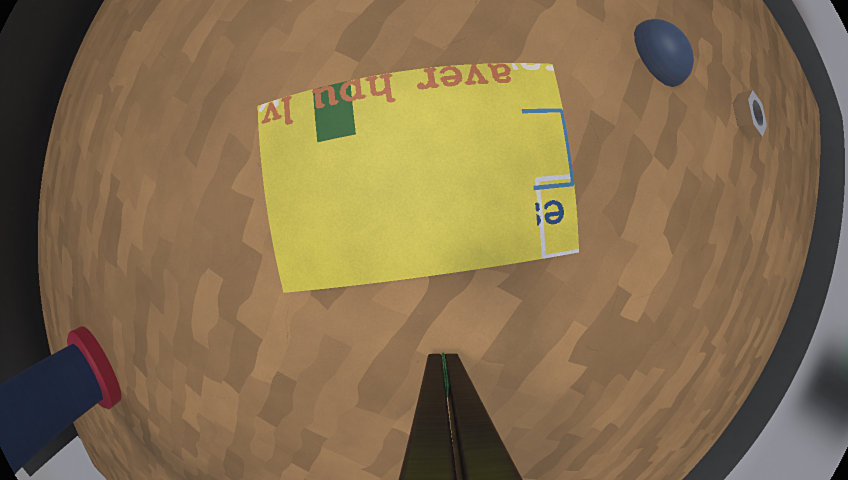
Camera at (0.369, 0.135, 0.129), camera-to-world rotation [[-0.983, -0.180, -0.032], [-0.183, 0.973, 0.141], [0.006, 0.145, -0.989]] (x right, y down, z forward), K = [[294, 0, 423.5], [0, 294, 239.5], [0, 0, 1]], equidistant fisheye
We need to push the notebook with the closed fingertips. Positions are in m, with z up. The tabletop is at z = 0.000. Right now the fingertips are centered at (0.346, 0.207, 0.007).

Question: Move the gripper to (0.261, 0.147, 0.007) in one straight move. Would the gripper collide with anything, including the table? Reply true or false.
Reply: false
